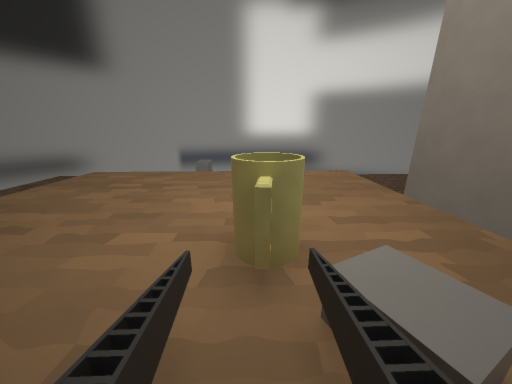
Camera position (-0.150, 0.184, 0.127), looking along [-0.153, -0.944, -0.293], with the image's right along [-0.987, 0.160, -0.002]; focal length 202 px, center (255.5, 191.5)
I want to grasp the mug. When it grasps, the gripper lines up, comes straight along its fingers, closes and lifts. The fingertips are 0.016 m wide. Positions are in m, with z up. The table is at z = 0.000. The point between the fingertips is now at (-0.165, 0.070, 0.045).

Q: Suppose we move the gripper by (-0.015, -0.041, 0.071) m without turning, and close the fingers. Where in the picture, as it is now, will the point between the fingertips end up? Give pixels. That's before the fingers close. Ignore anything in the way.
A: (261, 145)

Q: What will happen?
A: The fingers miss it, and close on air.

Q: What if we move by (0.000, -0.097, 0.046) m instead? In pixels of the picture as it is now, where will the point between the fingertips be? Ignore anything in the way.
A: (237, 165)

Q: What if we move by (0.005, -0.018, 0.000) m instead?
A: (241, 245)
